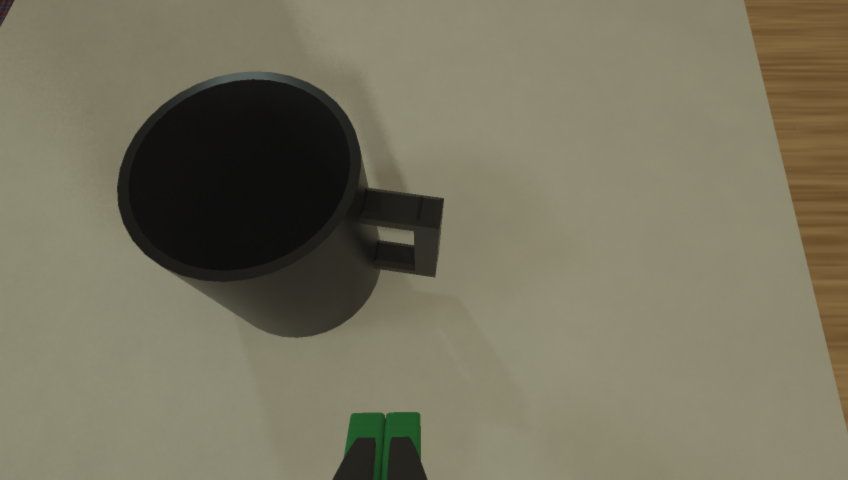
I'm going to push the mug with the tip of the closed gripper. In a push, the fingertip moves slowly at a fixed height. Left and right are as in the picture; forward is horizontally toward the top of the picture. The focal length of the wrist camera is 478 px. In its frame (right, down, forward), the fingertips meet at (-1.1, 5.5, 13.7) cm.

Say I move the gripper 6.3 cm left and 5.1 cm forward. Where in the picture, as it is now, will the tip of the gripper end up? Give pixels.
(197, 264)

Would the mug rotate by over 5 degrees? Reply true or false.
true
